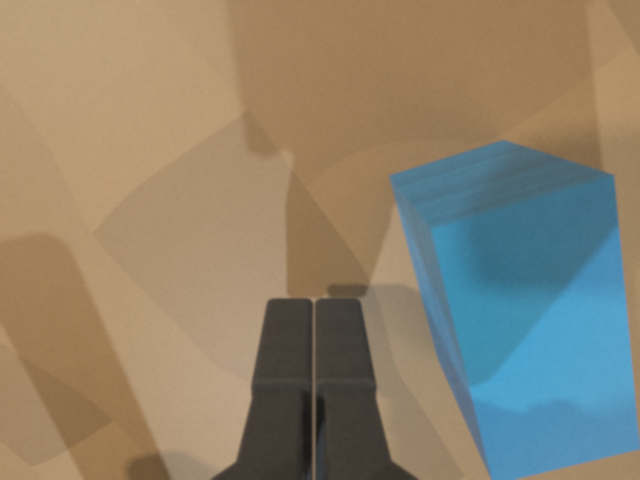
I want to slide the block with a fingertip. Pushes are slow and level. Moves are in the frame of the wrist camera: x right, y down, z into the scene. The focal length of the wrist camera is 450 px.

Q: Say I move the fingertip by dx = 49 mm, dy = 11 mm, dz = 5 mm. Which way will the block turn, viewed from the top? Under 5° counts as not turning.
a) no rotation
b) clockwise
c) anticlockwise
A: c

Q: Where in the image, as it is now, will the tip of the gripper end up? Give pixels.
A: (514, 388)

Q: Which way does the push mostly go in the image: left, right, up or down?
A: right

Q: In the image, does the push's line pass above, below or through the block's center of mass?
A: Below it

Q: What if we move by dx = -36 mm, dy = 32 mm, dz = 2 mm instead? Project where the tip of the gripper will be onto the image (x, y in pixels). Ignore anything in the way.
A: (162, 478)
